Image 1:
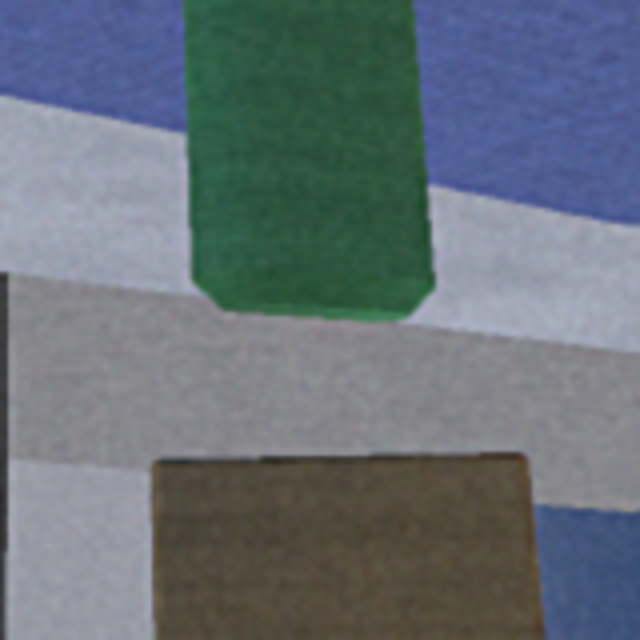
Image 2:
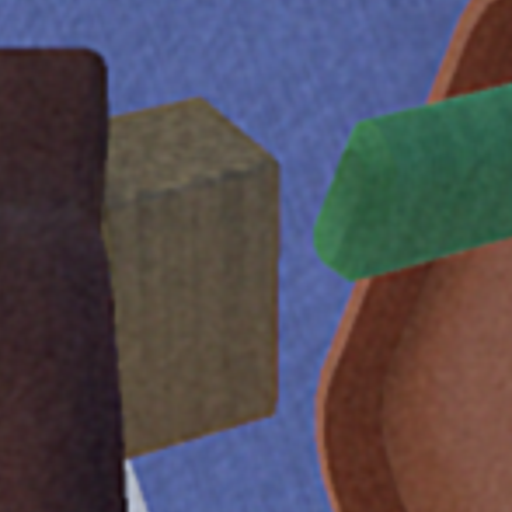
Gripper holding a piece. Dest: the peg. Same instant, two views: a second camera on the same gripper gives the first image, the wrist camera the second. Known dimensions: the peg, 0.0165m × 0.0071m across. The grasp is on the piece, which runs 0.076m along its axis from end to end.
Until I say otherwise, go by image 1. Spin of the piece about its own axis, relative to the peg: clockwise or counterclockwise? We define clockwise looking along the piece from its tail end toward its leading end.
counterclockwise

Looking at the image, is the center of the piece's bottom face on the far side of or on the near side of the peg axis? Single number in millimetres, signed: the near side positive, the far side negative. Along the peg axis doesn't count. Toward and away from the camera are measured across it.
1.7

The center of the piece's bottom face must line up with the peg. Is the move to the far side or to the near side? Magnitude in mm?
1.7 mm to the far side
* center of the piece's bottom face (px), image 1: (338, 469)
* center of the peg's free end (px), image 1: (315, 312)
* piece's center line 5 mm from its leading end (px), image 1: (343, 558)
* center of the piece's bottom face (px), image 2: (239, 256)
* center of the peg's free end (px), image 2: (337, 208)
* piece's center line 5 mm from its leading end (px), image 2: (181, 271)
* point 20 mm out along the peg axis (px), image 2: (105, 268)
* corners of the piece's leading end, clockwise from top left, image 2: (199, 91), (282, 159), (279, 419), (202, 340)
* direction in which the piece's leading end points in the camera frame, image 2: [0.88, -0.24, 0.40]
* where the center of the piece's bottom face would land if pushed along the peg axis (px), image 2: (348, 227)
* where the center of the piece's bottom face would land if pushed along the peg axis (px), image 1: (329, 306)
